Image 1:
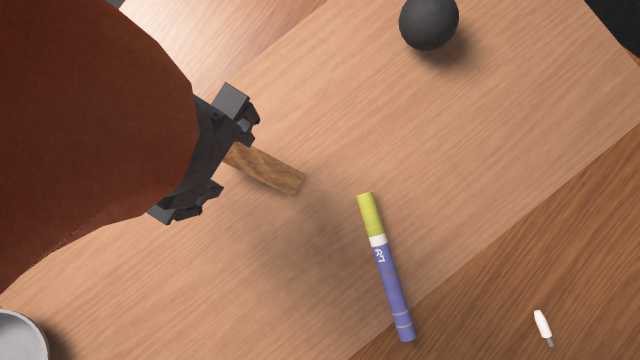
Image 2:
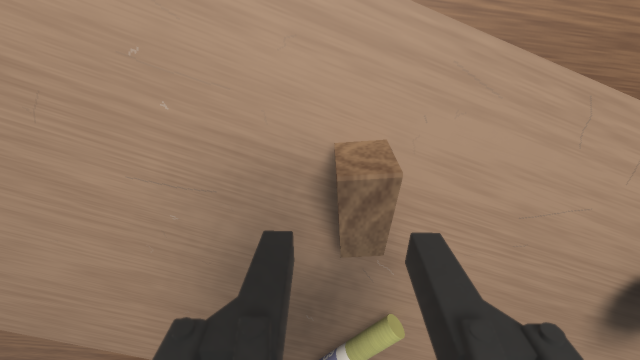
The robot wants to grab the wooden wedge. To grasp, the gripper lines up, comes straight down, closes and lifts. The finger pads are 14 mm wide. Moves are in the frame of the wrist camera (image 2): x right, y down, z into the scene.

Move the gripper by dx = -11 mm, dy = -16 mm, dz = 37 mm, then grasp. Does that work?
No

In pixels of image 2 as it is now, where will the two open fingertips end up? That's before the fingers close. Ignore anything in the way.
(277, 194) and (360, 195)
